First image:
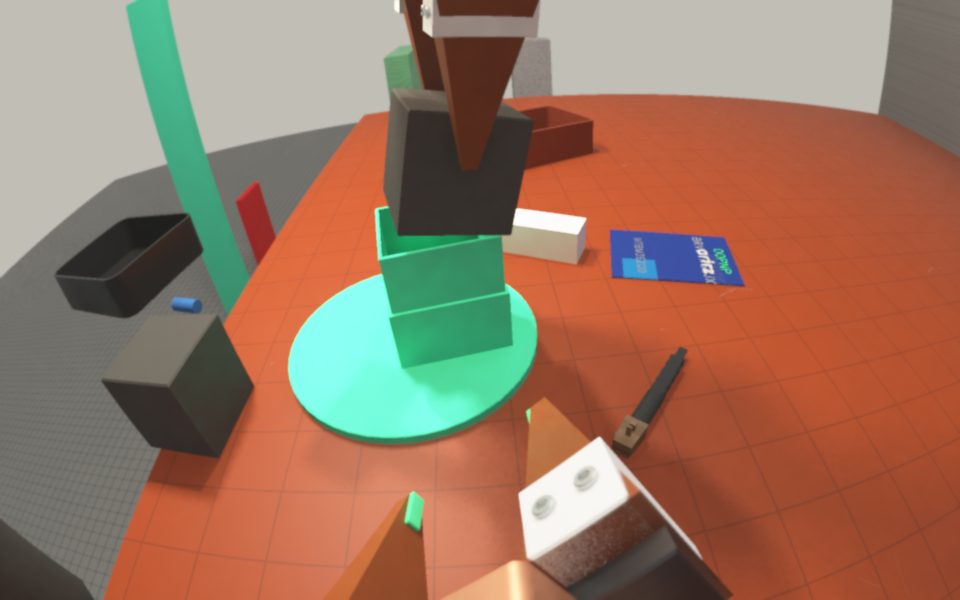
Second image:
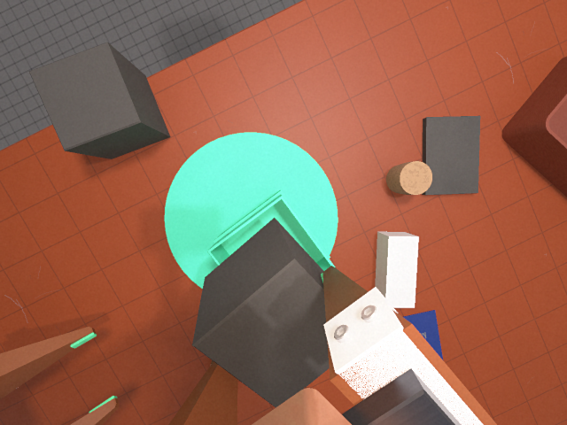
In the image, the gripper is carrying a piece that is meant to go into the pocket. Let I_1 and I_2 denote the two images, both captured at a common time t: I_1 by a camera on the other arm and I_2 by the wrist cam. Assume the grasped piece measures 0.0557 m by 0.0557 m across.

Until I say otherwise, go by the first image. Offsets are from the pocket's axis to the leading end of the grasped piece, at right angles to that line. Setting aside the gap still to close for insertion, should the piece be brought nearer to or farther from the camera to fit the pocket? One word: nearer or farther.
farther
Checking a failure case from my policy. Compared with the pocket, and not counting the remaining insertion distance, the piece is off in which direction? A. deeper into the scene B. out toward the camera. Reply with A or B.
B
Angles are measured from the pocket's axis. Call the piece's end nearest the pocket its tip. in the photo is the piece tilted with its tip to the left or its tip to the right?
left
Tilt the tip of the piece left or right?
Right
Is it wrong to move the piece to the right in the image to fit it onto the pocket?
Yes
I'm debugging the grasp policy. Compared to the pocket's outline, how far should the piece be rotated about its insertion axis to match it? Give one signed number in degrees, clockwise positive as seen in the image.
5°
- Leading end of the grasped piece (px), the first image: (442,212)
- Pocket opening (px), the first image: (432,220)
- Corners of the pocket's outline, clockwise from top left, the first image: (378,209), (473,191), (497,235), (381,257)
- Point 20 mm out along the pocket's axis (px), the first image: (427,186)
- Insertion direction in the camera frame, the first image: [0.08, 0.80, 0.59]
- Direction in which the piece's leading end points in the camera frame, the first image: [-0.15, 0.82, 0.55]
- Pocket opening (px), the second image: (272,260)
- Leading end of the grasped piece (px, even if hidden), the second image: (269,276)
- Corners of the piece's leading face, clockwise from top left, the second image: (207,276), (274,218), (326,275), (265,327)
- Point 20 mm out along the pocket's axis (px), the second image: (272,269)
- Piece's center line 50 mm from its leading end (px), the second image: (282,329)
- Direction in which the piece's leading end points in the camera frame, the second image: [-0.17, -0.28, 0.94]
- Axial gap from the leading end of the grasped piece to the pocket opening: 7 mm
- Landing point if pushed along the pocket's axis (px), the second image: (269,272)
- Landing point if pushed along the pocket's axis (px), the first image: (444,224)
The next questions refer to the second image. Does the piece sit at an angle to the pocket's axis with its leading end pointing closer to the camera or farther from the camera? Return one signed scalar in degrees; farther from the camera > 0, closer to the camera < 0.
-11
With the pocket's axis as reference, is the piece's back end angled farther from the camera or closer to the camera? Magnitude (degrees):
Farther, 11°
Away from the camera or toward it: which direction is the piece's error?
Away from the camera.
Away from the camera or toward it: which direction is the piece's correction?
Toward the camera.
